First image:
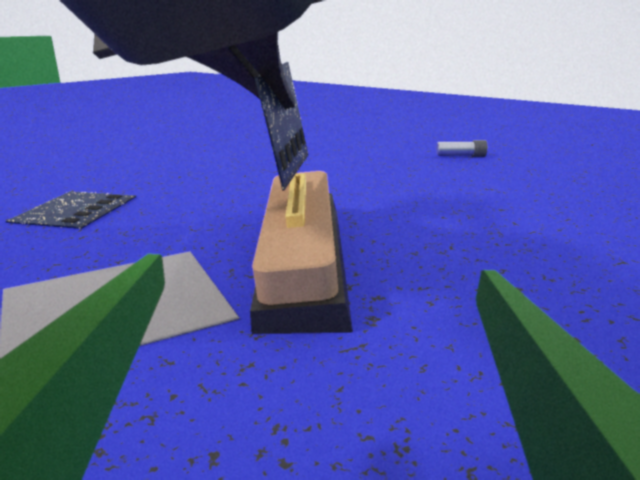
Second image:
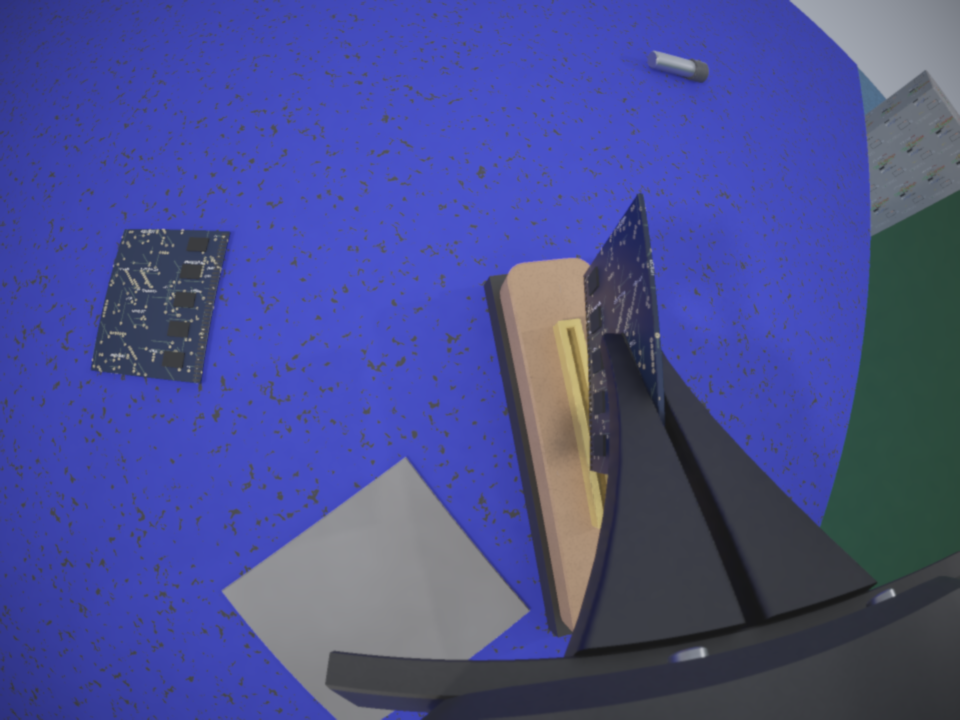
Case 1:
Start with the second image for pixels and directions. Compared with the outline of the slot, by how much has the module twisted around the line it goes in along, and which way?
Clockwise, 11°.
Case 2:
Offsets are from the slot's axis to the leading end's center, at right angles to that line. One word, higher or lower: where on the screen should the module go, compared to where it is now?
lower
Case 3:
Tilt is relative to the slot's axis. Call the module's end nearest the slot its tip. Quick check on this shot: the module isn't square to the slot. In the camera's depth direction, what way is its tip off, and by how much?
Away from the camera, 6°
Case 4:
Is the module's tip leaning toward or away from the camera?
It's leaning away from the camera.
